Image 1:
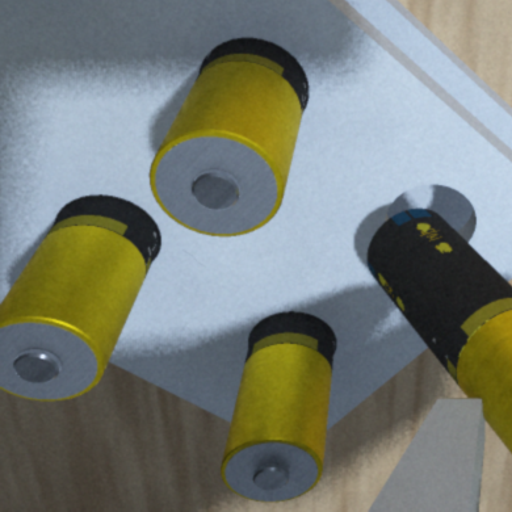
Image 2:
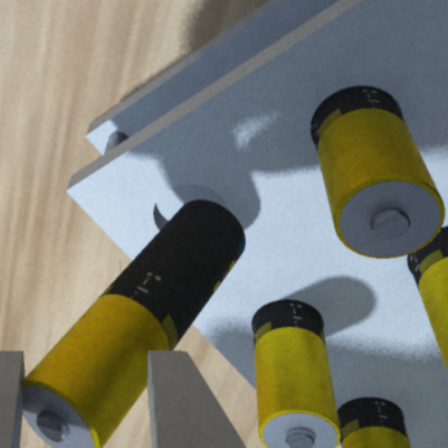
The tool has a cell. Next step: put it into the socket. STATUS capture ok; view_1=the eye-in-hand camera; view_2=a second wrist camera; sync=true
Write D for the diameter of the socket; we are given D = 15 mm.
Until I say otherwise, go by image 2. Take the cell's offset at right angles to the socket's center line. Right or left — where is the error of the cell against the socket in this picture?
Right
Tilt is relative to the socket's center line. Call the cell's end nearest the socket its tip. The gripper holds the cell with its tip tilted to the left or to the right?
The tip is tilted to the right.
